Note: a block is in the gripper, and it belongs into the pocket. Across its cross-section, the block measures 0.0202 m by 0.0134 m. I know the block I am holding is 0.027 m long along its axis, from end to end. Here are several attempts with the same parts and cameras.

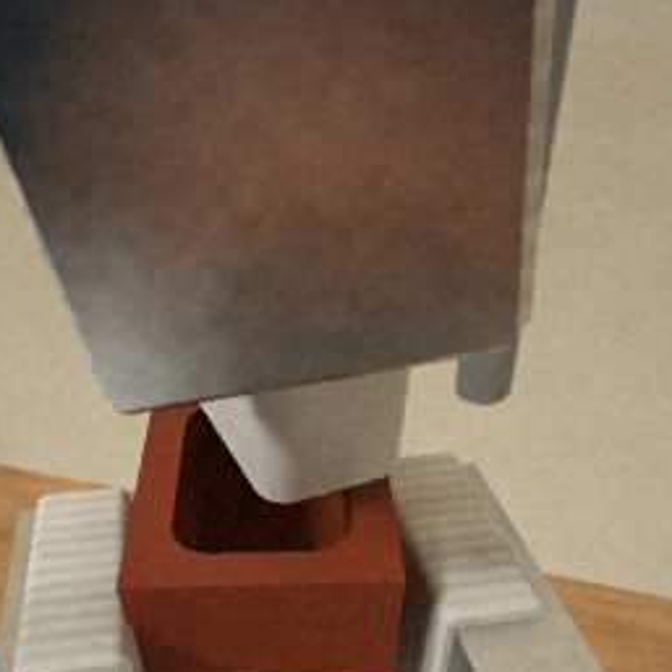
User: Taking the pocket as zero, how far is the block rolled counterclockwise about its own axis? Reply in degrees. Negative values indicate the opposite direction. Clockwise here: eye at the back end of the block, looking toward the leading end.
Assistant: 23.3
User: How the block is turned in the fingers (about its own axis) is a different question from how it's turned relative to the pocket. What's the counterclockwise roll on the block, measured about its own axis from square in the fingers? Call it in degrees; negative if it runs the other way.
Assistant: 23.3
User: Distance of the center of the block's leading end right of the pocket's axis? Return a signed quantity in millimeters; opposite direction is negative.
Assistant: 2.9

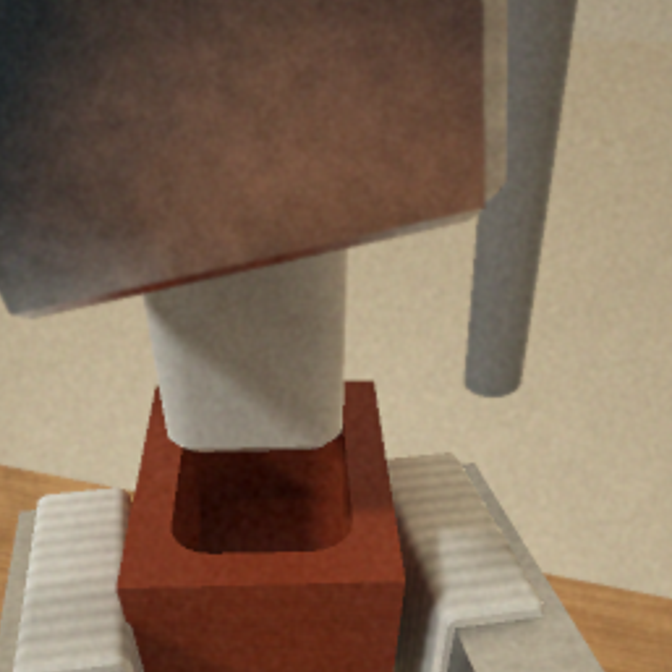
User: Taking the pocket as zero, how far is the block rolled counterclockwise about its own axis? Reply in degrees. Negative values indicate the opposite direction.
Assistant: 0.0
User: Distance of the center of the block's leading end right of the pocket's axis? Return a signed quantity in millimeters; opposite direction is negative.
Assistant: 0.0

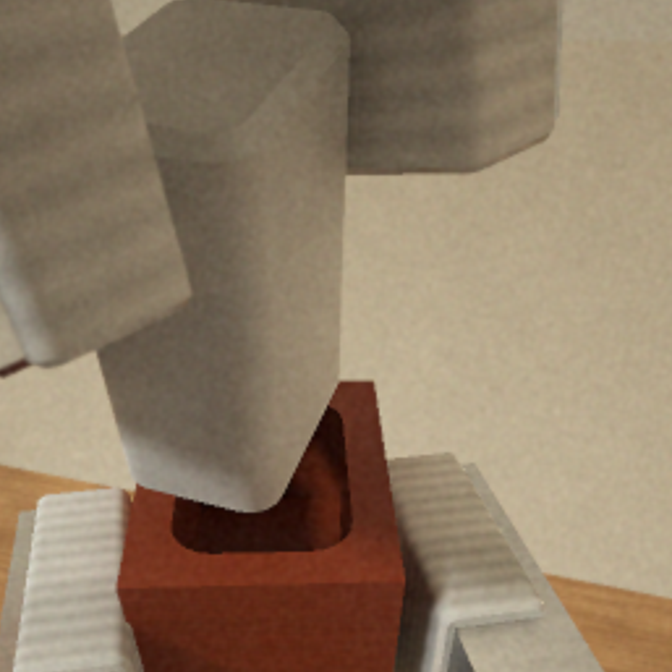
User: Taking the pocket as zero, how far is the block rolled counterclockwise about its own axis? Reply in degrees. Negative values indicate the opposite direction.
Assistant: -20.5
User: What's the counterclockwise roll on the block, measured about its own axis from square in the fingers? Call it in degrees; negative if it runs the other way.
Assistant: 27.4
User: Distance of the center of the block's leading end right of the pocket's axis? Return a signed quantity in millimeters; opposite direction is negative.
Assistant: -1.8
